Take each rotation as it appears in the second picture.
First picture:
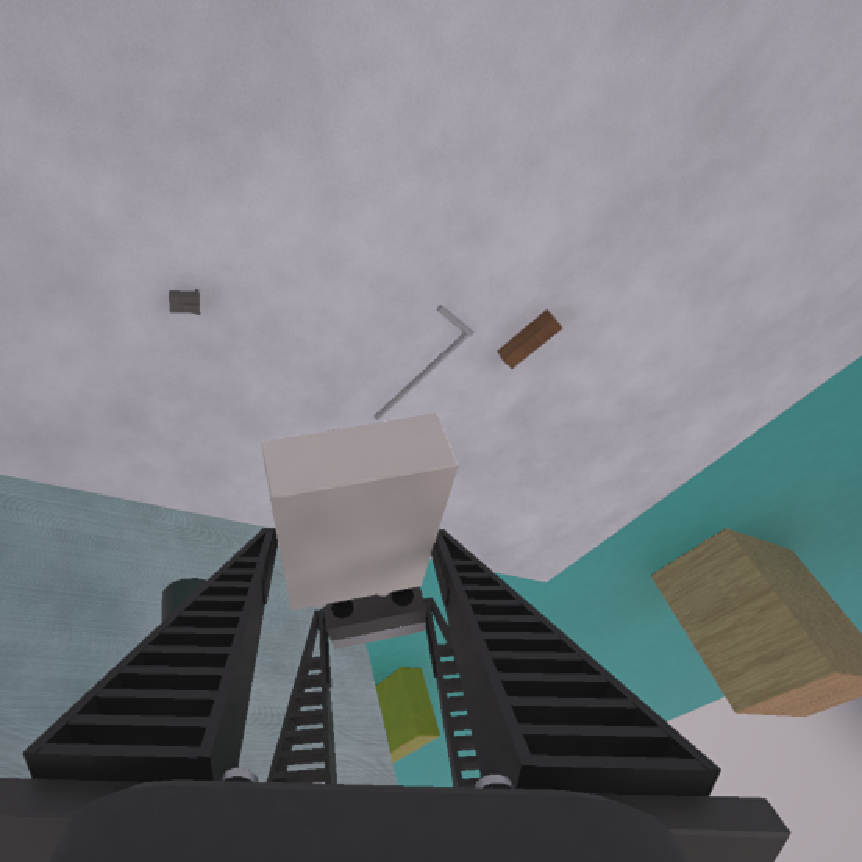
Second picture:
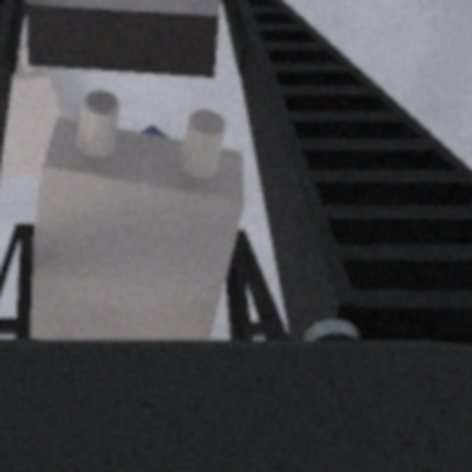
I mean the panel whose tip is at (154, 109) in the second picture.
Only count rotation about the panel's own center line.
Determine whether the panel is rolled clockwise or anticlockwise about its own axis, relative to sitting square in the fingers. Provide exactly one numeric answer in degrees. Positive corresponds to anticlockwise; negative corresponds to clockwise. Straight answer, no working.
-12.4
